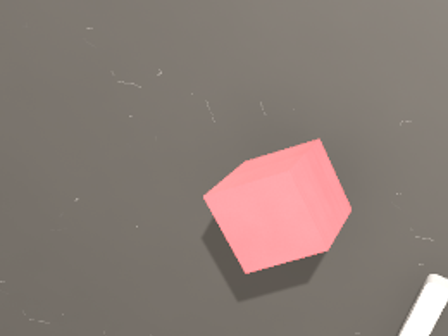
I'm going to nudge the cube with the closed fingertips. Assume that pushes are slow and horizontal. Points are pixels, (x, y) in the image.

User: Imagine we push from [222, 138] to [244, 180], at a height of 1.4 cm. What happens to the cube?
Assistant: It slides, and turns counterclockwise by about 10° (seen from above).
